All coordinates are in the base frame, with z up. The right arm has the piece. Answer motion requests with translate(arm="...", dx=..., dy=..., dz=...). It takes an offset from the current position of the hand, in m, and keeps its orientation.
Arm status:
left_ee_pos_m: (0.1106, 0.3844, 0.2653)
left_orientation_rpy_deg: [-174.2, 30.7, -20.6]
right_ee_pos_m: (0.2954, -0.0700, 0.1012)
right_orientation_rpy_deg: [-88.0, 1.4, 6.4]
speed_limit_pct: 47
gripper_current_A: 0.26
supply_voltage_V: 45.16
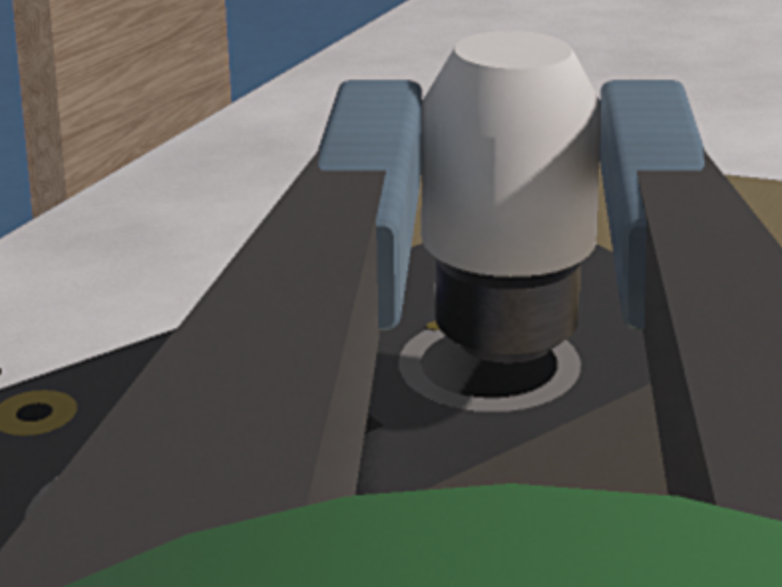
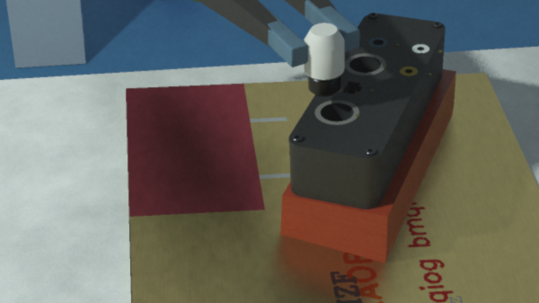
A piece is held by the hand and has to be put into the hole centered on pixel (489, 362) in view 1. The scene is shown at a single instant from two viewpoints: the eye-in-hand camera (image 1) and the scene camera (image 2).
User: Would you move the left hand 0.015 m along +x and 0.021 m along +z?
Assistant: translate(arm="left", dx=0.0150, dy=0.0000, dz=0.0210)
